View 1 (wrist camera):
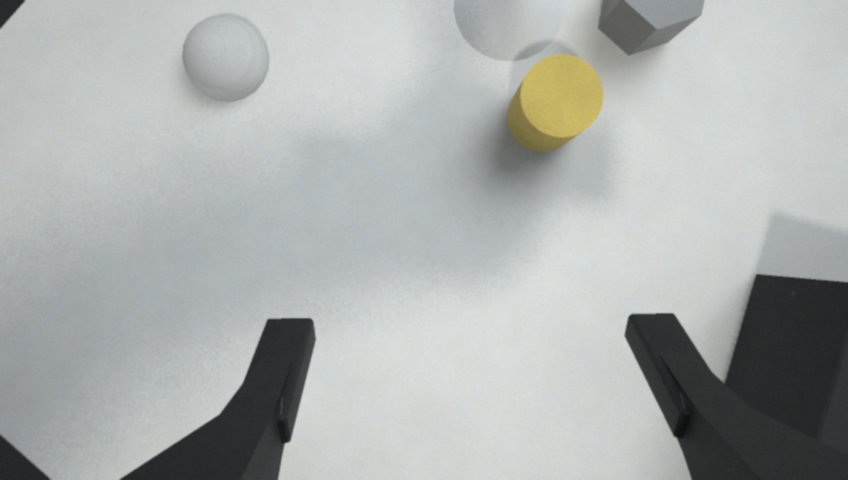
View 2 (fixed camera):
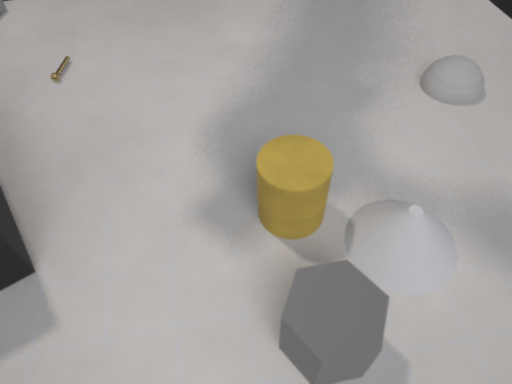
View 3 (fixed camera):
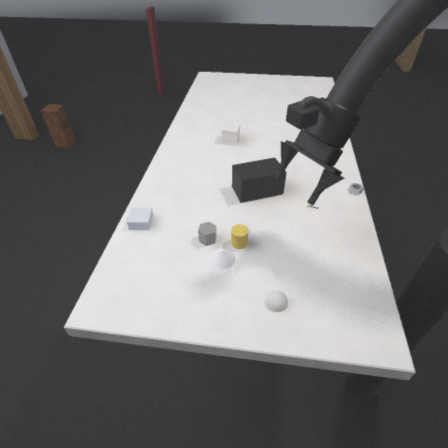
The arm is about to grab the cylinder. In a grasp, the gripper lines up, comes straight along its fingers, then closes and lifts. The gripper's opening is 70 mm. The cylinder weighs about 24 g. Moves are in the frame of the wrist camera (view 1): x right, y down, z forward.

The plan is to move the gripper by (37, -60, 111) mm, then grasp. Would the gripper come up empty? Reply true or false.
true

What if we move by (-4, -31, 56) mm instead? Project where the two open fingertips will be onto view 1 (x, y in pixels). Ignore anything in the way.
(335, 206) and (550, 203)

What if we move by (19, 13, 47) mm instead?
(407, 347) and (634, 344)
